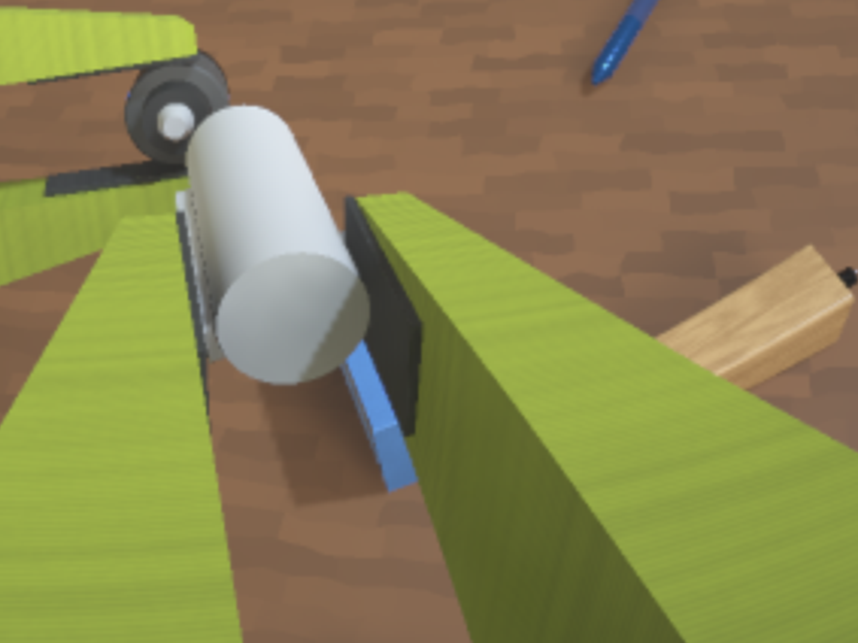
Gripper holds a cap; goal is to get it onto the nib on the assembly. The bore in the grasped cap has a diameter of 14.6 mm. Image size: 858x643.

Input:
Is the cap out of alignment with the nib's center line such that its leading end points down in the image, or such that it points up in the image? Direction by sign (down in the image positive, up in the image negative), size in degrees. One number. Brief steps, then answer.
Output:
Leading end at (241, 156)
50 mm back along its center line: (290, 311)
If it were straight, that would be at (255, 247)
The difference has a component of 66.9 px down in the image
At about 7.92 px/mm, that's 66.9 / 7.92 = 8.4 mm
Its rear end leans asin(8.4 / 50) = 10° that way, so its leading end points up in the image
Answer: -10
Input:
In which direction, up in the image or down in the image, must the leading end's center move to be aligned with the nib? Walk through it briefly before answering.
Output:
Leading end at (241, 156), nib at (174, 127)
Gap along the axis ≈ 11.9 mm
Pushed straight on, it lands at (239, 142)
Its miss has a component of 15.2 px down in the image
Scale that way ≈ 5.49 px/mm
Offset = 15.2 / 5.49 = 2.8 mm
Answer: up
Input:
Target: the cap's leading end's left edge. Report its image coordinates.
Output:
(186, 158)
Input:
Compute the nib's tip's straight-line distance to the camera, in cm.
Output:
17.4 cm
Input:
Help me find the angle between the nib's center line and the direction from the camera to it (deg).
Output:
11
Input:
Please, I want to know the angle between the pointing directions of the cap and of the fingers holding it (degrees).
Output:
0
